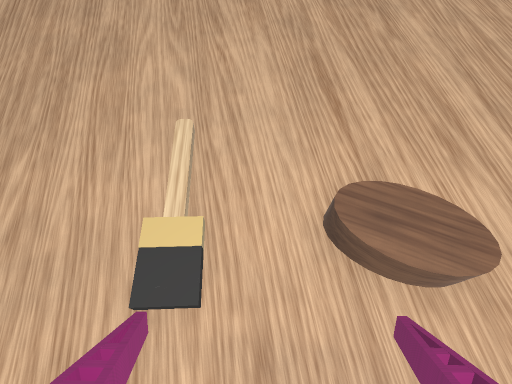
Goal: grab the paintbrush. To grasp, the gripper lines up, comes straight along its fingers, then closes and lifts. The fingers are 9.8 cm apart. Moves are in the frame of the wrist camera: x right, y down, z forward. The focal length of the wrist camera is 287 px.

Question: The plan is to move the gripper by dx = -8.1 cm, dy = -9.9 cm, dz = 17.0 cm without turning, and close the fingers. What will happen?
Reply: It's held firmly, and lifts cleanly.

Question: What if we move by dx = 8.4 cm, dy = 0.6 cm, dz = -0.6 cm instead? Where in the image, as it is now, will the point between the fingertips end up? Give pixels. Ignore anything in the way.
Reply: (497, 347)

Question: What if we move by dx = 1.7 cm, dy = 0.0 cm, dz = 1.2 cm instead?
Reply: (308, 311)
